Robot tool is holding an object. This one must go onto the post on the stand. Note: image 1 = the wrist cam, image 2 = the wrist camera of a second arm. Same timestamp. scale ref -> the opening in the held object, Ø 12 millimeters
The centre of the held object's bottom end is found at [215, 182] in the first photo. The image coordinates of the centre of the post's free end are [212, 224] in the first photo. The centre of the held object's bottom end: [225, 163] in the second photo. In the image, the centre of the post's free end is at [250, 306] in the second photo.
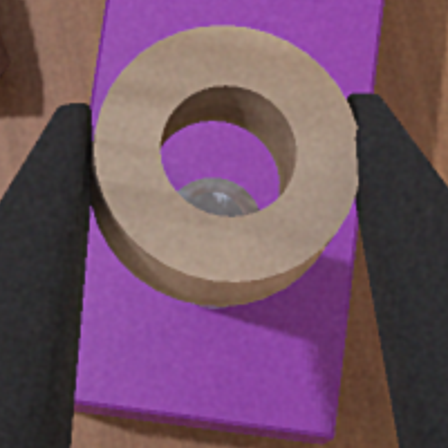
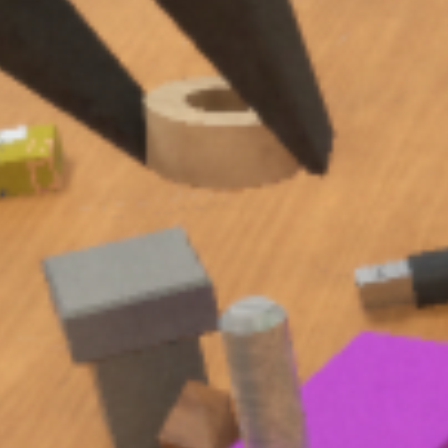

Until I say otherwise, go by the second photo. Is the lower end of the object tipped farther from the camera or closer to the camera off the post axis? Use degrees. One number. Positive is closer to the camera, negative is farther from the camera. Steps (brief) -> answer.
Lower end at [225, 163]
10 mm back along its center line: [224, 99]
If it were straight, that would be at [213, 100]
The difference has a component of 0.7 px farther from the camera
At about 2.34 px/mm, that's 0.7 / 2.34 = 0.3 mm
Its rear end leans asin(0.3 / 10) = 2° that way, so its lower end points closer to the camera
Final answer: 2
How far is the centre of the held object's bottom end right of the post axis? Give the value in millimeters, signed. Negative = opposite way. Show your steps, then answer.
Lower end at [225, 163], post at [250, 306]
Gap along the axis ≈ 24.0 mm
Pushed straight on, it lands at [253, 306]
Its miss has a component of 2.6 px right
Scale that way ≈ 6.38 px/mm
Offset = 2.6 / 6.38 = 0.4 mm
Final answer: 0.4
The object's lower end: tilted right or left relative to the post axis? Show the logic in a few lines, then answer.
Lower end at [225, 163]
10 mm back along its center line: [224, 99]
If it were straight, that would be at [213, 100]
The difference has a component of 11.0 px right
At about 6.75 px/mm, that's 11.0 / 6.75 = 1.6 mm
Its rear end leans asin(1.6 / 10) = 9° that way, so its lower end points left
Final answer: Left
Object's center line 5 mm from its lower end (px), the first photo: [222, 166]
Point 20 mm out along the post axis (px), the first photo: [210, 191]
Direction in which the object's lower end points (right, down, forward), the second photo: [-0.05, 0.88, 0.47]
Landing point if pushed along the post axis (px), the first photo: [216, 223]
